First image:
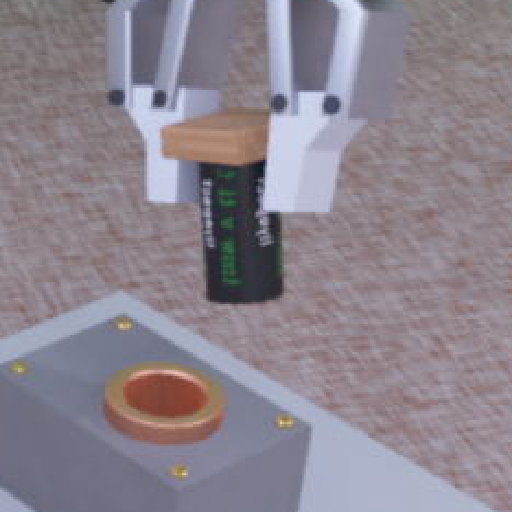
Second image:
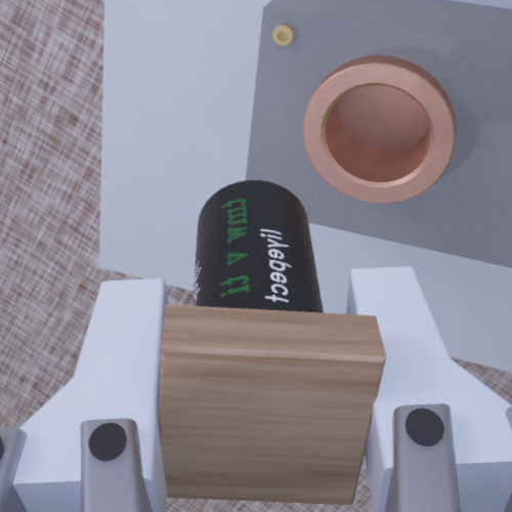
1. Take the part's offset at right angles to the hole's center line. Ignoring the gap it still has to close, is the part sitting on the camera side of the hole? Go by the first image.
Yes
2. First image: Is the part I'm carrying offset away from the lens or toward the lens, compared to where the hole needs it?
It's offset toward the lens.
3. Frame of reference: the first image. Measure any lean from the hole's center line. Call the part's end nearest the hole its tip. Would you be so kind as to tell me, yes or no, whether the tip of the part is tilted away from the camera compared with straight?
No
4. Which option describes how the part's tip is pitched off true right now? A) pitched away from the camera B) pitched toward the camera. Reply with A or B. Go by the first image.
B
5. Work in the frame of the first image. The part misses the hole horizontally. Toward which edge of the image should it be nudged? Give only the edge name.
left
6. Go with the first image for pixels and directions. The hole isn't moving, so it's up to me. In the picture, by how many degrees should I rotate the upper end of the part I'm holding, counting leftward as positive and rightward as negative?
-10°
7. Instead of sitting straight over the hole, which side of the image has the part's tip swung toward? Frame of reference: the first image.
Right
